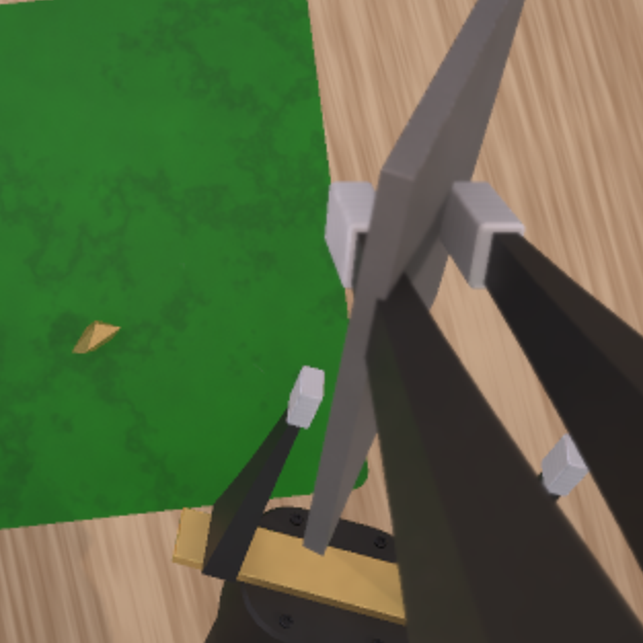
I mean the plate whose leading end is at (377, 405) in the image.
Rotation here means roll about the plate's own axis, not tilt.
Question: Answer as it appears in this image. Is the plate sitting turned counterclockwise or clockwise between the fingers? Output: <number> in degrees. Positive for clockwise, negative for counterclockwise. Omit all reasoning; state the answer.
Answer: 29
